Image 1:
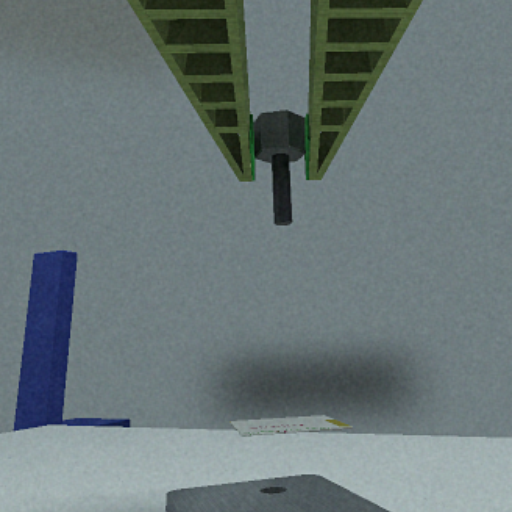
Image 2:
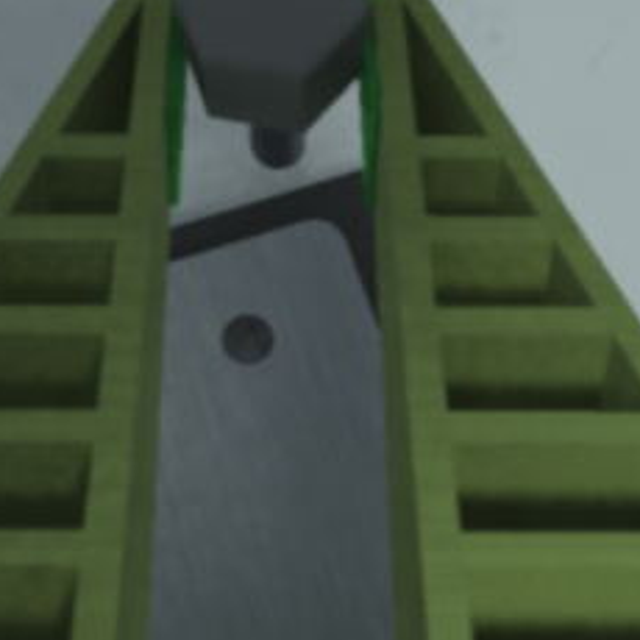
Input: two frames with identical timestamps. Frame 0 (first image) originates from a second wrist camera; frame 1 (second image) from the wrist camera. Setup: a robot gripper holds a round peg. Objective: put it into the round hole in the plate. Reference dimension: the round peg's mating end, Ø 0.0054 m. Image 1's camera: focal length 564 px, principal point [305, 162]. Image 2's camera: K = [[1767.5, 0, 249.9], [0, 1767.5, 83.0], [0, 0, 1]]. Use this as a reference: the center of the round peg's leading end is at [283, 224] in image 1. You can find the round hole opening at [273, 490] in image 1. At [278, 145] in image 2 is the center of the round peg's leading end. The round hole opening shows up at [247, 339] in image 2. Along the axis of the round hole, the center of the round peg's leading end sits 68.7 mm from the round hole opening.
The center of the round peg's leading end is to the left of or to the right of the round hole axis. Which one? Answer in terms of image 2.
right
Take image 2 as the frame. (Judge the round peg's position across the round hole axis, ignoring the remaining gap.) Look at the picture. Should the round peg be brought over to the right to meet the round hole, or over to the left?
left
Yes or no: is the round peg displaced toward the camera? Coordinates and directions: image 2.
Yes
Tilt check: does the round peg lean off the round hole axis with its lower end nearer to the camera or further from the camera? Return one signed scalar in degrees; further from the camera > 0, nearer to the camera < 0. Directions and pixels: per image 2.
0
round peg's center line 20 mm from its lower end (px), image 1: [280, 158]
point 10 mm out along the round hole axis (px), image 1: [273, 446]
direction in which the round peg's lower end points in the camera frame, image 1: [0.05, 0.95, -0.30]
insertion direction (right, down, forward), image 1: [0.03, 0.95, -0.31]
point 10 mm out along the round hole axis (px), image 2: [246, 316]
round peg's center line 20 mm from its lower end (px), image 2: [273, 56]
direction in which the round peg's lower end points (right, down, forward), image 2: [0.03, 0.42, 0.91]
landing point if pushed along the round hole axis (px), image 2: [276, 347]
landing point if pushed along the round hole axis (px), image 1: [288, 490]
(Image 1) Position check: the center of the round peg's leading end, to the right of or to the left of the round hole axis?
right
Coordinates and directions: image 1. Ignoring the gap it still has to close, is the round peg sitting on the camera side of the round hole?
Yes
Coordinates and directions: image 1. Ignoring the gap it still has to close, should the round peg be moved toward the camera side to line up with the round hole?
No
